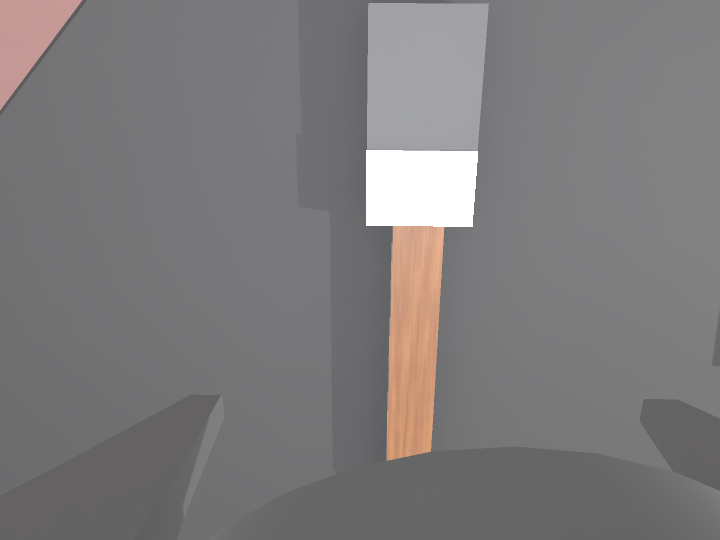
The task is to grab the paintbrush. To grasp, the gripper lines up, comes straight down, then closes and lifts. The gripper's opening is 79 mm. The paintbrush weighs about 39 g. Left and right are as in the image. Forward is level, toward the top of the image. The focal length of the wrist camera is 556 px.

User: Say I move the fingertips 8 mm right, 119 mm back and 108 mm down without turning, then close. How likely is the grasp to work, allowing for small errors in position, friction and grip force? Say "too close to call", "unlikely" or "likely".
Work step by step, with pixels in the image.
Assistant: Open fingertips: (326, 499) and (505, 502)
Their height above the table: 4 mm
Way in: clear.
Between the pads: nothing. They close 4 mm to the side of it.
Answer: unlikely

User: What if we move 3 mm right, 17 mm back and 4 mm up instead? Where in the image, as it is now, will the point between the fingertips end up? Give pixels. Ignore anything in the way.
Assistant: (442, 495)

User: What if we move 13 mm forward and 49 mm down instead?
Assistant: (415, 260)

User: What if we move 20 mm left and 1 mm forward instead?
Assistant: (326, 398)

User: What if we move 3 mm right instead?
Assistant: (444, 407)

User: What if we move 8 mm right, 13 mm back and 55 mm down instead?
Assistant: (437, 340)

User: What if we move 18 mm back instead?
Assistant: (426, 485)

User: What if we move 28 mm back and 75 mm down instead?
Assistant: (406, 352)
